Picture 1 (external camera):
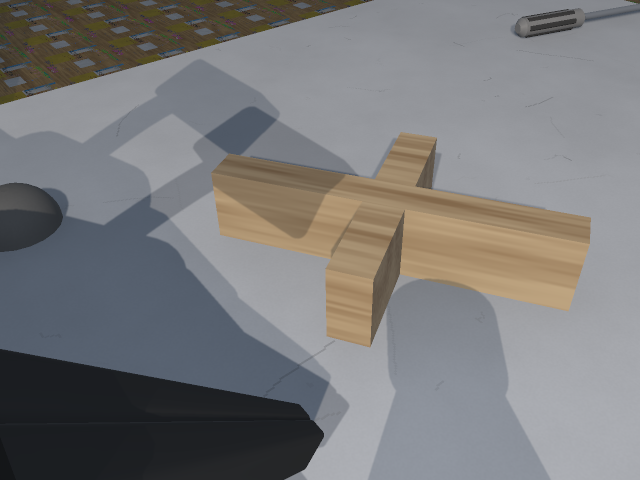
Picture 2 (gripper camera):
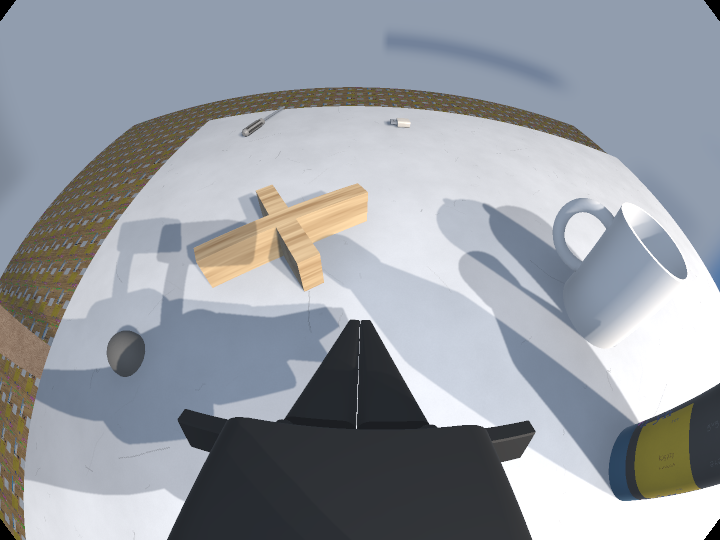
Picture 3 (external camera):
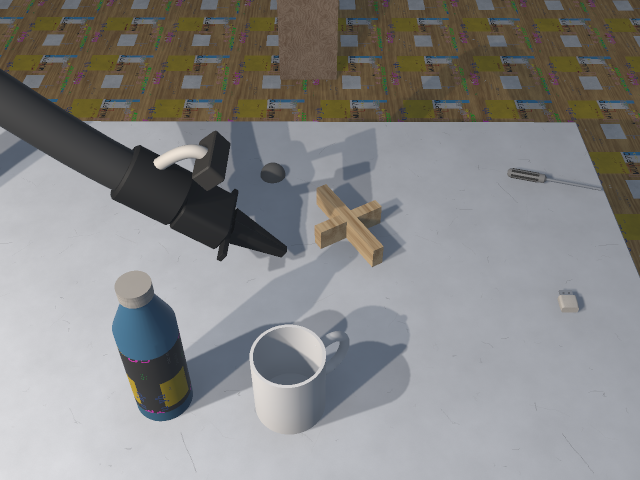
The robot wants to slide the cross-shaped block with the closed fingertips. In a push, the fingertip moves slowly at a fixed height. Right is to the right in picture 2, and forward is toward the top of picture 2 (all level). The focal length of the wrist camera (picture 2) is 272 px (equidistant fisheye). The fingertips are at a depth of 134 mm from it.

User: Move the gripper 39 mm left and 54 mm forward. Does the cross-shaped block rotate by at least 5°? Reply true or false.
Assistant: false

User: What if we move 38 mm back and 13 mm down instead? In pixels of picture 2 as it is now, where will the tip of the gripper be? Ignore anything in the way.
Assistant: [359, 408]

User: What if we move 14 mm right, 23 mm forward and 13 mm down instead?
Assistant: [383, 302]

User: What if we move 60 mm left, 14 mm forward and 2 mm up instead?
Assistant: [251, 299]

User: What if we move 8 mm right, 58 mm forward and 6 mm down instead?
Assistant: [371, 252]

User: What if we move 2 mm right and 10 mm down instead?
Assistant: [363, 337]

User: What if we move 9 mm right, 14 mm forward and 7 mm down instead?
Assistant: [375, 311]
